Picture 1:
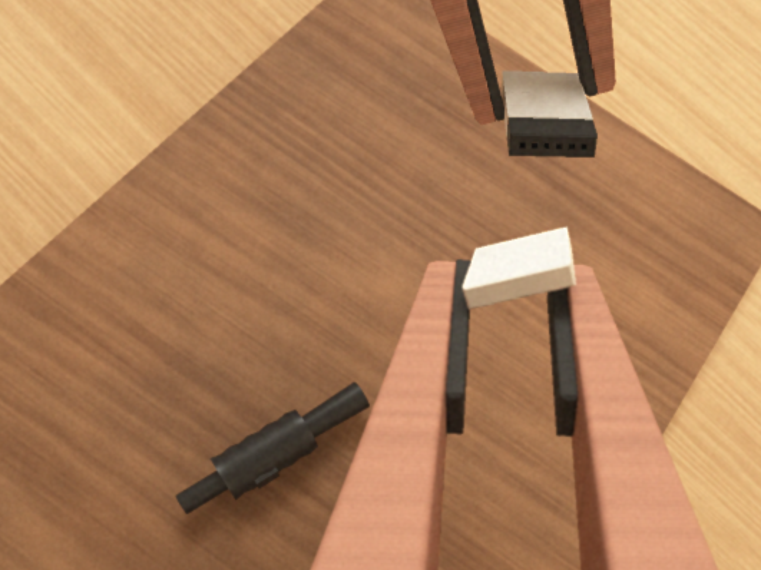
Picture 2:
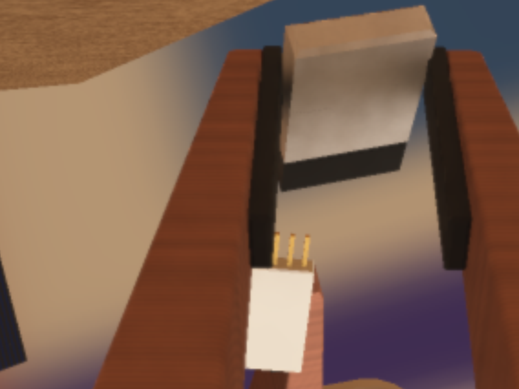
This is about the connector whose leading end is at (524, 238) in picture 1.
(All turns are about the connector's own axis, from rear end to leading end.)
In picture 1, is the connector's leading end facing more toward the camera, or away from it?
Away

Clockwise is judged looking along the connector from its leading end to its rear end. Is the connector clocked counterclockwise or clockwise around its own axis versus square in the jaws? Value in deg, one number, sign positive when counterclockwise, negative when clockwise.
-16

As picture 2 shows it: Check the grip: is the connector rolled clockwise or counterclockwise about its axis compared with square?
Clockwise
